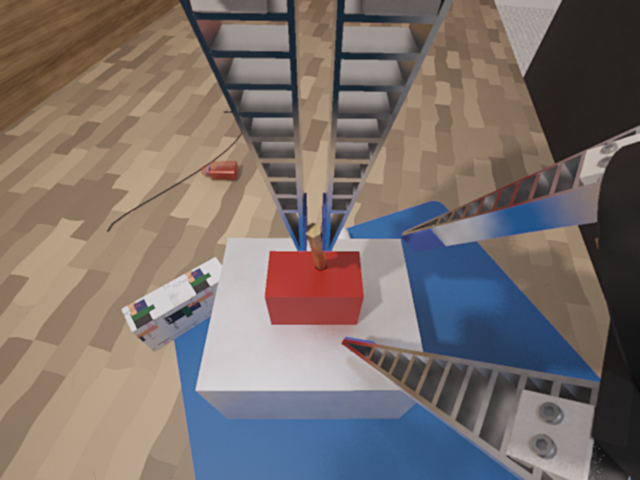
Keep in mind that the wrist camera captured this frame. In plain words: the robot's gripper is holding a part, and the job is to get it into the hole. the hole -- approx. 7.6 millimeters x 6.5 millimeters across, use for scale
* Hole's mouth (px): (320, 265)
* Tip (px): (320, 264)
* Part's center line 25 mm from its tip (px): (318, 253)
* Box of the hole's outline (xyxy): [315, 261, 326, 270]
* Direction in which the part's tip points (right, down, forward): [0.06, 0.31, 0.95]
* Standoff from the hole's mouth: 1.6 mm
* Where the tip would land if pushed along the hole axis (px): (320, 266)

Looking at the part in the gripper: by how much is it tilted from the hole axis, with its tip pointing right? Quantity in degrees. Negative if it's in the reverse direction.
3

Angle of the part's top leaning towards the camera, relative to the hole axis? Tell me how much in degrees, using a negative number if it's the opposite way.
20

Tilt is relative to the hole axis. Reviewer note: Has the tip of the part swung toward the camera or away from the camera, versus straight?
The tip has swung 20° away from the camera.
